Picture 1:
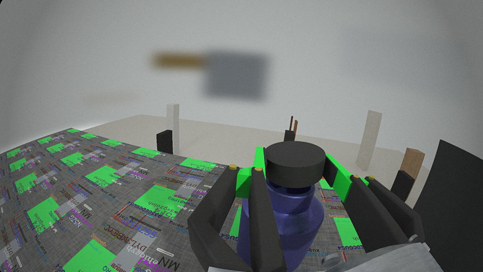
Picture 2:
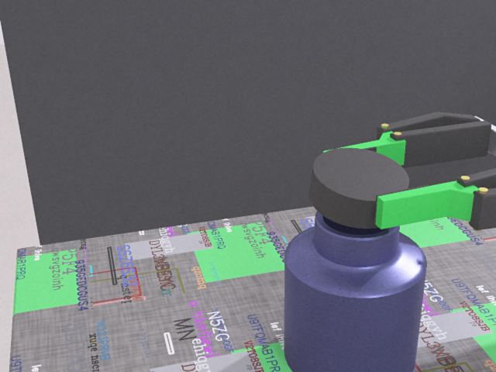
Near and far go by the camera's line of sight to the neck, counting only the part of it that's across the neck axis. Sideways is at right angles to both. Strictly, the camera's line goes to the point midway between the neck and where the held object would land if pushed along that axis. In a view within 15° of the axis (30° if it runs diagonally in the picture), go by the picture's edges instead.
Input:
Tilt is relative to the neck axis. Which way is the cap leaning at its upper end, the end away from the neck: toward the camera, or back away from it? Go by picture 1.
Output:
Toward the camera

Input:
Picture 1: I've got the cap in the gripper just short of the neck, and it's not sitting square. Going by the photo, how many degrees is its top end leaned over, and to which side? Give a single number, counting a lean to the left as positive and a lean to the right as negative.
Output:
8°

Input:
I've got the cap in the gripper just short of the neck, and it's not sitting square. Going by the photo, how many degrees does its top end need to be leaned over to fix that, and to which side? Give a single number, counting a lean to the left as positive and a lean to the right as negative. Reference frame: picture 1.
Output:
-8°

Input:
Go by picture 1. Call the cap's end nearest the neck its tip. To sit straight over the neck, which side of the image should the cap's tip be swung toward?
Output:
Left

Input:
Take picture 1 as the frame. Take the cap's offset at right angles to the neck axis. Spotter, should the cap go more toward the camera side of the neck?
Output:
Yes

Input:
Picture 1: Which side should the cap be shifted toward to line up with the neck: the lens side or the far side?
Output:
the lens side
